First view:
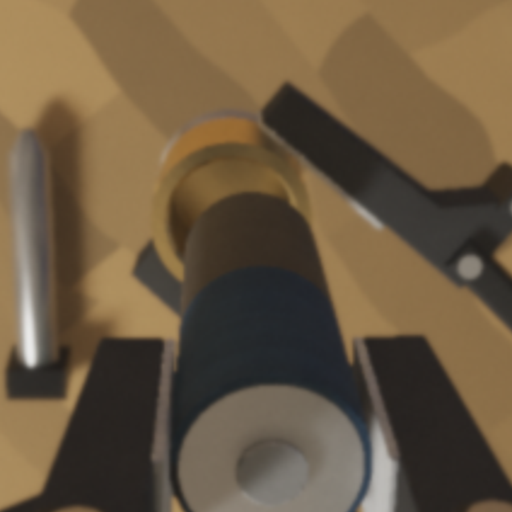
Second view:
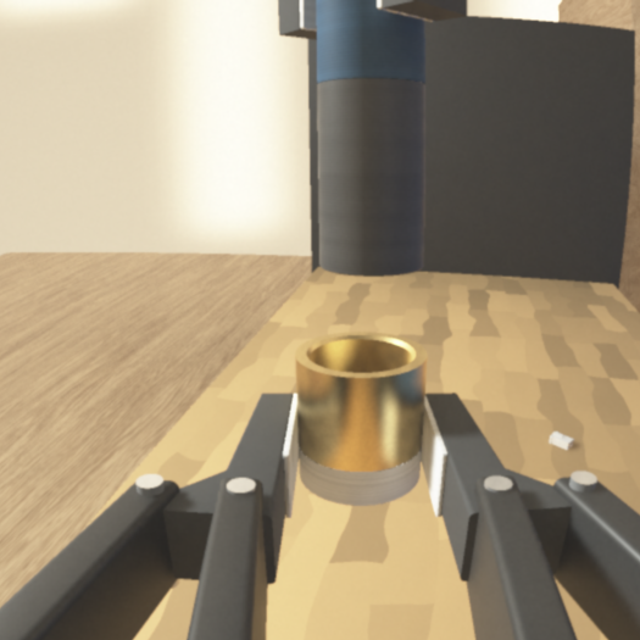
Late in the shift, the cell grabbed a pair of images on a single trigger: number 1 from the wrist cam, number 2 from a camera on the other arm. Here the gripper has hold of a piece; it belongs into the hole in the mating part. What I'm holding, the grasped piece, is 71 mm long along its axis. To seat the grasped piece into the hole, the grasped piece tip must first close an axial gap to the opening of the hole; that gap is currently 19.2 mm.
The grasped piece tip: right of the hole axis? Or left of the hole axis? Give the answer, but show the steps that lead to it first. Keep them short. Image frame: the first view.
Tip at (251, 255), hole at (231, 221)
Gap along the axis ≈ 19.2 mm
Pushed straight in, it lands at (247, 220)
Its miss has a component of 16.1 px right
Scale that way ≈ 5.72 px/mm
Offset = 16.1 / 5.72 = 2.8 mm
Answer: Right
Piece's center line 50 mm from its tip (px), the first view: (263, 387)
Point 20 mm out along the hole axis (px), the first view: (233, 257)
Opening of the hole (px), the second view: (361, 352)
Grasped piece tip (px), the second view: (371, 266)
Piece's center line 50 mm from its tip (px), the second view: (370, 18)
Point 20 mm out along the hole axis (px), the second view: (361, 260)
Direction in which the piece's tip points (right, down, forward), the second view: [0.01, 0.95, 0.31]
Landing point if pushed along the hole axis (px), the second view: (370, 355)

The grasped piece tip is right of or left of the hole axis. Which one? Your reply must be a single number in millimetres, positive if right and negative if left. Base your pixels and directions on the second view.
2.0

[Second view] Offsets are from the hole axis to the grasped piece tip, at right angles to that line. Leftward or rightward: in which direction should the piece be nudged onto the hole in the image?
Leftward
